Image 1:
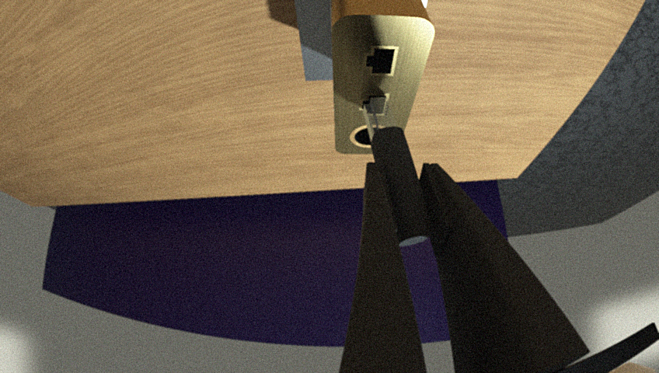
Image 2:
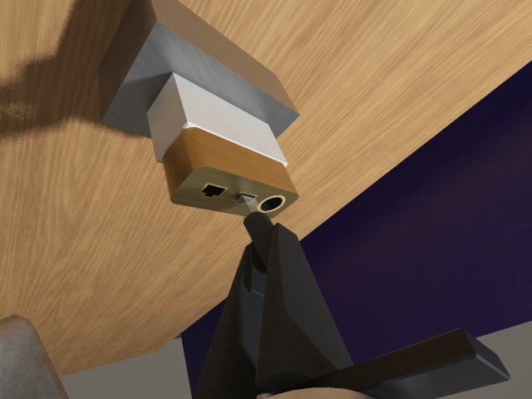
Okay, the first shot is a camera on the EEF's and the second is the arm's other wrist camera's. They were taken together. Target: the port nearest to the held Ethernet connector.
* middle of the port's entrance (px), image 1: (376, 104)
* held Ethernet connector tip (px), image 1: (376, 106)
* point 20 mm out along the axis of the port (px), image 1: (380, 147)
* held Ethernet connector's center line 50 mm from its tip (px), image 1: (410, 228)
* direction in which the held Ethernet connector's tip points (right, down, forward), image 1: [-0.16, -0.91, 0.39]
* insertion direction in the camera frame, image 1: [0.00, -0.92, 0.39]
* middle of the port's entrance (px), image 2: (245, 198)
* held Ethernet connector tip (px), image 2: (245, 199)
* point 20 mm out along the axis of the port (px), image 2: (255, 226)
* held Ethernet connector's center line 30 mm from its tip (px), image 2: (266, 239)
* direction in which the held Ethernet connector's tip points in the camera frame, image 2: [-0.43, -0.71, 0.56]
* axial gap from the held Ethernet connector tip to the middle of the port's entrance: 1.6 mm
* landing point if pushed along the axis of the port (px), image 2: (244, 197)
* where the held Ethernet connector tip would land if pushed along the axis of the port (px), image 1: (376, 103)

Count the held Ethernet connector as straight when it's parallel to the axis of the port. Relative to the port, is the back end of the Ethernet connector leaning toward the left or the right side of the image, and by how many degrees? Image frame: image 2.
Toward the right side, 7 degrees

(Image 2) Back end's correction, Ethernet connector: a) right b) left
b

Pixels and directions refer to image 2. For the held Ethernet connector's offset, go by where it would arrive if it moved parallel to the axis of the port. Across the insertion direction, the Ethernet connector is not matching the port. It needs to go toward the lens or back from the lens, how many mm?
Back from the lens, 0.8 mm.

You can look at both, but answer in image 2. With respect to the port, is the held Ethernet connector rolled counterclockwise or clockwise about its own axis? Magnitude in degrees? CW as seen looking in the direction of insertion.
clockwise, 2°

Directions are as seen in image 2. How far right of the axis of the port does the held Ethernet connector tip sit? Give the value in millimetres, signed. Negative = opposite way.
-0.6

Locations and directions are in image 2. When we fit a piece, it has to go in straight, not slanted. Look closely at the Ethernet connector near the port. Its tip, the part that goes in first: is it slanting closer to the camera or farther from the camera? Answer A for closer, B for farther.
B

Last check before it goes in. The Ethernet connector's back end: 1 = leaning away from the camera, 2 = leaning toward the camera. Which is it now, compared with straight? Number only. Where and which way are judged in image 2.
2

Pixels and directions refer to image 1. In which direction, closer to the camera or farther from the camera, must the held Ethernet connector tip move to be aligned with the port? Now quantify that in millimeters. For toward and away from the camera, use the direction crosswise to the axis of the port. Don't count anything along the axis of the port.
farther, 1.0 mm
